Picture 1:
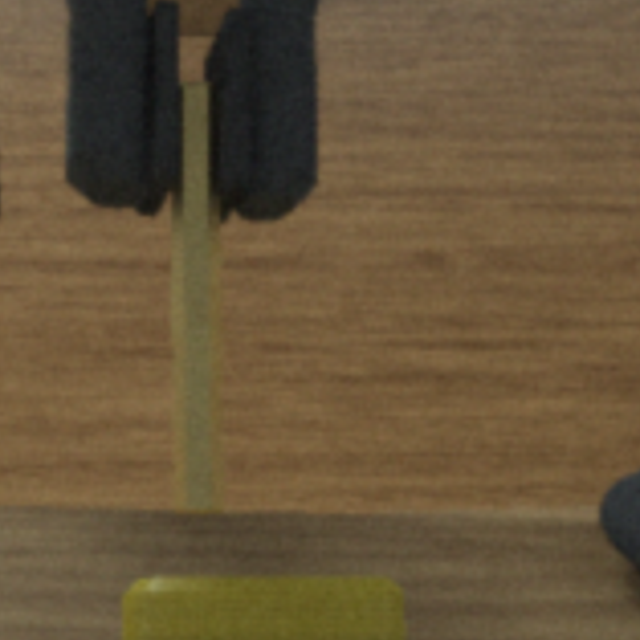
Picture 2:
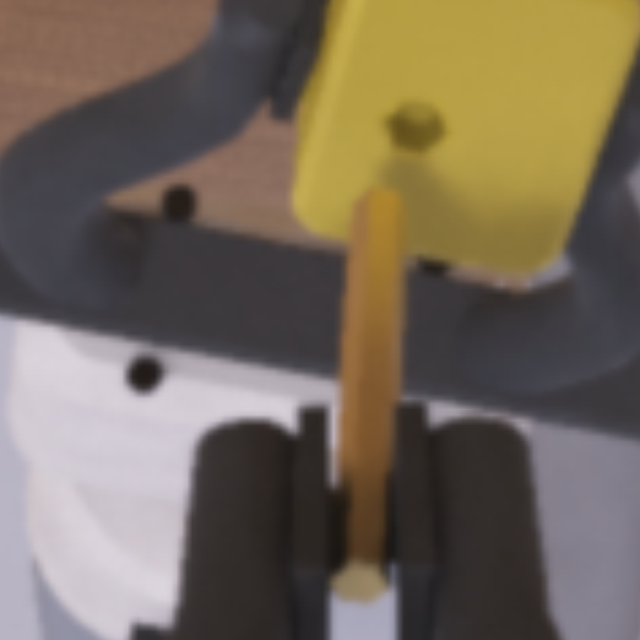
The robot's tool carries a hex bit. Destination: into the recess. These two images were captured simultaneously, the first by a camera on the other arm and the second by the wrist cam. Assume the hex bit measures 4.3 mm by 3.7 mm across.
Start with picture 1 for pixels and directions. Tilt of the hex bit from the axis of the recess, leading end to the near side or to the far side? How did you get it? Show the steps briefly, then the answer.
Leading end at [198, 512]
30 mm back along its center line: [195, 171]
If it were straight, that would be at [199, 181]
The difference has a component of 11.6 px to the near side
At about 4.0 px/mm, that's 11.6 / 4.0 = 2.9 mm
Its tail end leans asin(2.9 / 30) = 6° that way, so its leading end points to the far side
=> far side

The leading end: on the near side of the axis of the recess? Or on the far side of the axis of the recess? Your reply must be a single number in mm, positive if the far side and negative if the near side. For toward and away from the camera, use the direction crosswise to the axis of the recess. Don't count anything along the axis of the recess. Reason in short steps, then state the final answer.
Picture 1: leading end at [198, 512], recess at [223, 588]
Picture 2: leading end at [379, 205], recess at [416, 131]
Let g be the gap along the axis, d the offset away from picture 1's camera, and s the offset to the right in picture 1
s ≈ -2.2 mm
In picture 1 it looks 6.5 mm out along the axis: 1.0 g - 0.09 d = 6.5
In picture 2 it looks 5.7 mm out along the axis: 0.53 g - 0.83 d + 0.2 s = 5.7
Solving: g = 6.2 mm, d = -3.4 mm
=> -3.4

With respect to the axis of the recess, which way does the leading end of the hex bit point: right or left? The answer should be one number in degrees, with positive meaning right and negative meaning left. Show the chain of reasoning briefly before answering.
Leading end at [198, 512]
30 mm back along its center line: [195, 171]
If it were straight, that would be at [199, 181]
The difference has a component of 3.1 px left
At about 11.29 px/mm, that's 3.1 / 11.29 = 0.3 mm
Its tail end leans asin(0.3 / 30) = 1° that way, so its leading end points right
=> 1
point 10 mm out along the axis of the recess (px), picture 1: [223, 476]
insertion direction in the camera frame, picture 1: [0.01, 0.98, -0.18]
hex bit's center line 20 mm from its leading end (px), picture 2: [370, 387]
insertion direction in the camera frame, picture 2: [-0.02, -0.51, 0.86]
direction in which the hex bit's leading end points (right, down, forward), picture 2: [0.01, -0.59, 0.81]
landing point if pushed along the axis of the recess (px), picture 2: [380, 162]
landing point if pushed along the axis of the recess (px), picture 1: [198, 585]

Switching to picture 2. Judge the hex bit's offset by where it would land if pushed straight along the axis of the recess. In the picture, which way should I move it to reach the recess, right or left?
right

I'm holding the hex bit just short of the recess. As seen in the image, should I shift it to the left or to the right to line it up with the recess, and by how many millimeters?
To the right, 2.9 mm

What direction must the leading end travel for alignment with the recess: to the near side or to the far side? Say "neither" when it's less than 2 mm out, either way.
near side
